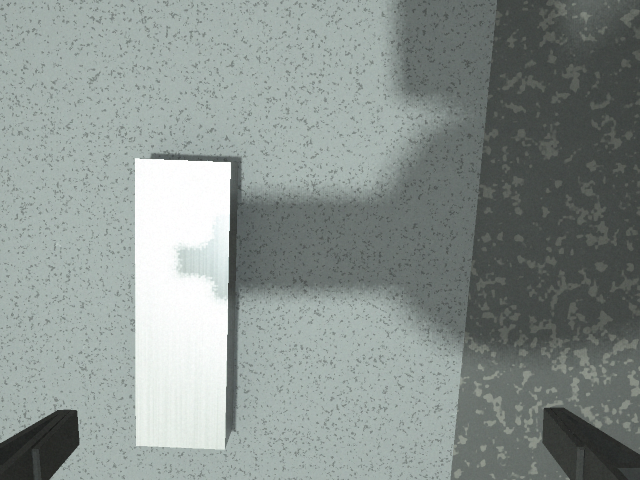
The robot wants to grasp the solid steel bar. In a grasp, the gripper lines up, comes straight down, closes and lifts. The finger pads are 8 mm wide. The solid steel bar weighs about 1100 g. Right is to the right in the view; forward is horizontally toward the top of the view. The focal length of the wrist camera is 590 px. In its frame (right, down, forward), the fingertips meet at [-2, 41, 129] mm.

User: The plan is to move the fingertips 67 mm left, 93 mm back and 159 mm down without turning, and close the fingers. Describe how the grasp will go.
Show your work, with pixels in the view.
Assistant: Open fingertips: [89, 456] and [287, 456]
Their height above the table: 12 mm
Way in: clear.
Between the pads: nothing. They close 5 mm to the side of it.
Answer: The fingers miss it, and close on air.

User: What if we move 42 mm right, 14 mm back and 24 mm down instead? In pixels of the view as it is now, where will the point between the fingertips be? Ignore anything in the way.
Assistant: [472, 436]

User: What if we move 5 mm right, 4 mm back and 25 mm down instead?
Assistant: [333, 396]

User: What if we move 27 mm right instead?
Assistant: [432, 426]

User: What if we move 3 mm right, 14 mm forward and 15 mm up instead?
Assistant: [320, 393]

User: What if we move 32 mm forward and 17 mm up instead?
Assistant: [306, 301]

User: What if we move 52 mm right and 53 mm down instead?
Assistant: [485, 348]
